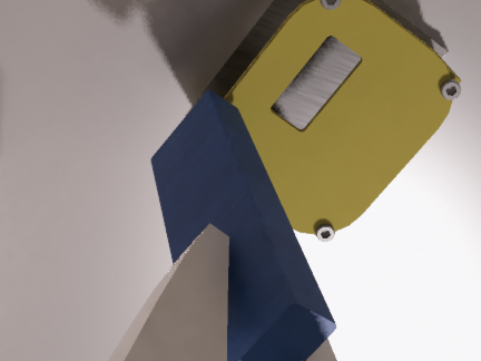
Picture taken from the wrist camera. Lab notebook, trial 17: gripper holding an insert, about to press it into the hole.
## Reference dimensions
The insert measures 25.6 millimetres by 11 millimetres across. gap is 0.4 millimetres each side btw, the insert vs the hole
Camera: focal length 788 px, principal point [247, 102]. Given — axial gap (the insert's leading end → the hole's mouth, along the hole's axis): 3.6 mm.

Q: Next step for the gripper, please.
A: Tilt the insert's back end 10° left and 8° toward the camera, pivoting on its tip. Turn it 2° counterclockwise, as seen from its back end. Shift the insert 33.6 mm right and 9.2 mm toward the camera. Then guide it straight in.
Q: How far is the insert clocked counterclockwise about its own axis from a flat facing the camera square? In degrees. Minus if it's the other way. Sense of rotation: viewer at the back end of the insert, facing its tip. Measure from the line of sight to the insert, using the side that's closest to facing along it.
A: 36
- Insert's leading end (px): [194, 135]
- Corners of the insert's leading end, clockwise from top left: [208, 88], [240, 109], [181, 179], [149, 160]
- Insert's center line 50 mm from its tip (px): [231, 249]
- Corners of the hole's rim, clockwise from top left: [329, 33], [364, 59], [302, 133], [268, 110]
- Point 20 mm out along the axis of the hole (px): [325, 111]
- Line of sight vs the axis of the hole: 20°
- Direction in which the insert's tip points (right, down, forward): [-0.22, -0.45, 0.87]
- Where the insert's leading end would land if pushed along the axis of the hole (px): [194, 130]
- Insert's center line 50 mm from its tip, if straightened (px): [186, 227]
